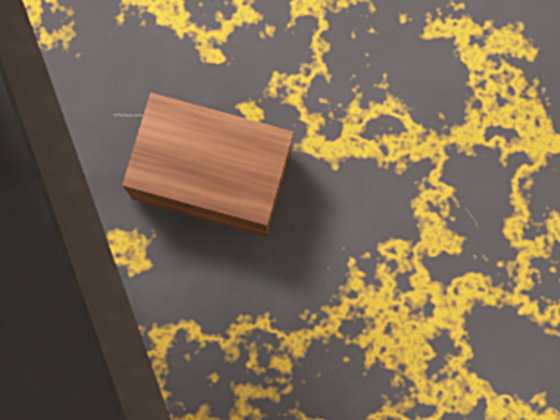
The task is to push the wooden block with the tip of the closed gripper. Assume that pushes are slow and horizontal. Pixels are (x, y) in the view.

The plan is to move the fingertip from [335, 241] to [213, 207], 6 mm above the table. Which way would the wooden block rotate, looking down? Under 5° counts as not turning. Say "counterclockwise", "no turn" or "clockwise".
clockwise

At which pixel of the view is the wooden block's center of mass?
[210, 166]

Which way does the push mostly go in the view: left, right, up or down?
left
